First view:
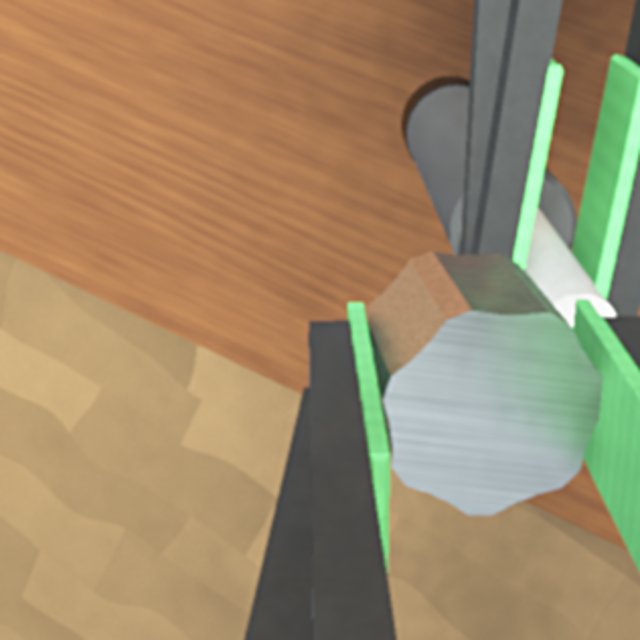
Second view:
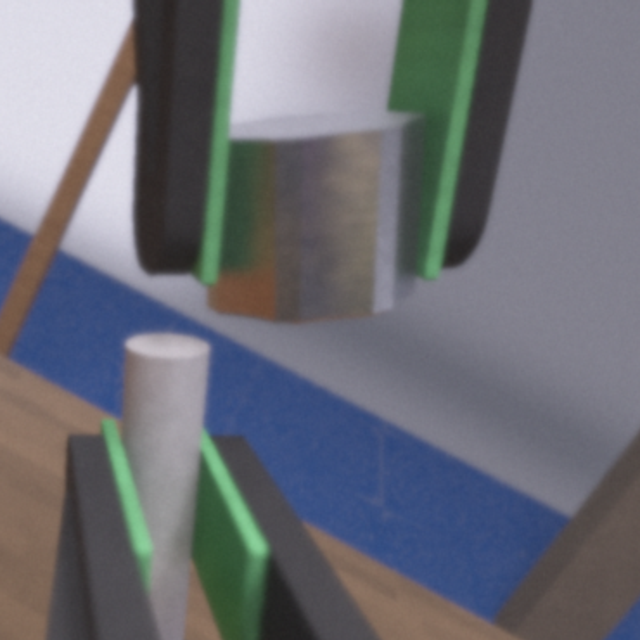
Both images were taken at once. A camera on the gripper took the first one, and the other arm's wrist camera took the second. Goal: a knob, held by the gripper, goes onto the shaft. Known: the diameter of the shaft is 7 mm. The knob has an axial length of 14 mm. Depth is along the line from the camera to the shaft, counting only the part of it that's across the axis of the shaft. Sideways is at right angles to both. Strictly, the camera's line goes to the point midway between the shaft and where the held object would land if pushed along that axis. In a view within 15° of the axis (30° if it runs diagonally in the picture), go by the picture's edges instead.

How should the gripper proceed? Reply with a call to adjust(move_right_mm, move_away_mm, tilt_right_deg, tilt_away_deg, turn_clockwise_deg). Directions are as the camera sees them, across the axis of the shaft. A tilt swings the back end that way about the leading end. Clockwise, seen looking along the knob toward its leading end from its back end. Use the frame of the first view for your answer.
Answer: adjust(9.7, 5.8, -4, -4, 0)

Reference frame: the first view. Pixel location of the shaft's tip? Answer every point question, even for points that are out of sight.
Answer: (577, 332)

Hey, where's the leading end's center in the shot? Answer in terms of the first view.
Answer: (453, 343)

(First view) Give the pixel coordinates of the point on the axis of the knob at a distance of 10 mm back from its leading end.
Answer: (482, 393)

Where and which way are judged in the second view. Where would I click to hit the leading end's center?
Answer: (305, 296)

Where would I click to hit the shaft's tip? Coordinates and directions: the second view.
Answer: (167, 345)

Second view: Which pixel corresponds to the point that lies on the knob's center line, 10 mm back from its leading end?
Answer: (307, 172)

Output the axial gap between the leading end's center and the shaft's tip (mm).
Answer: 4

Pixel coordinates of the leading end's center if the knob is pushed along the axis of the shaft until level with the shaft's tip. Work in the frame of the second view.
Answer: (299, 343)

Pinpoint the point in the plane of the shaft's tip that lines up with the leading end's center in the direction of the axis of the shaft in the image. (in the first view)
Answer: (447, 326)

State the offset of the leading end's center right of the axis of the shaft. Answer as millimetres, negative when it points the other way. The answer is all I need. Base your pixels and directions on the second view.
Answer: 11

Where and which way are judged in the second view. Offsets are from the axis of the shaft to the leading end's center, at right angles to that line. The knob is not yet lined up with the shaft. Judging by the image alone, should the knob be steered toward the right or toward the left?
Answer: Toward the left
